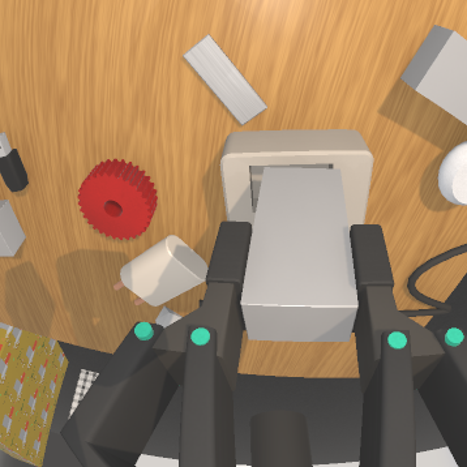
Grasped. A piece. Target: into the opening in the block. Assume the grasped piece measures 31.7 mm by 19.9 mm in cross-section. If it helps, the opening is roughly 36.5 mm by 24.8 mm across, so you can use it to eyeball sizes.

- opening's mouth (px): (291, 188)
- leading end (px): (301, 187)
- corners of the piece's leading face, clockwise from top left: (264, 166), (340, 168), (336, 206), (266, 204)
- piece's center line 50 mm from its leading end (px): (299, 277)
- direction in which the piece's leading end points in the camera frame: [-0.01, -0.63, 0.78]
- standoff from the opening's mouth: 5 mm
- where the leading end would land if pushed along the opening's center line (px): (301, 181)

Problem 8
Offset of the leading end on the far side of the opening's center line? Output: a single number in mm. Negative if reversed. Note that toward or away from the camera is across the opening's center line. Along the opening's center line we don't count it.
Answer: -3

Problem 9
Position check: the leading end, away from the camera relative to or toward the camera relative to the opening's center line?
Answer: toward

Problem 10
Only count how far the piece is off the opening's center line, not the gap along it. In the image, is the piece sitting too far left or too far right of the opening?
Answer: Right

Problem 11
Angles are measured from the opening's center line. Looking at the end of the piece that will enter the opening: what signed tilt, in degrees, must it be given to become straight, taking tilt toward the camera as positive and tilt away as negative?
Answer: -2°

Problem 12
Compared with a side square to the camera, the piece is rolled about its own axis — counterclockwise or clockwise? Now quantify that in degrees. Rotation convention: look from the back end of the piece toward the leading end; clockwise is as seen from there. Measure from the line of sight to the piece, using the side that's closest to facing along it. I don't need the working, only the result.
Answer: 0 deg

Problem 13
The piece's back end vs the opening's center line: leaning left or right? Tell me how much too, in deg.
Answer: left, 6 deg

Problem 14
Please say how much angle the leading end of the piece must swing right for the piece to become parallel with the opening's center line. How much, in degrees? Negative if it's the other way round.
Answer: -6
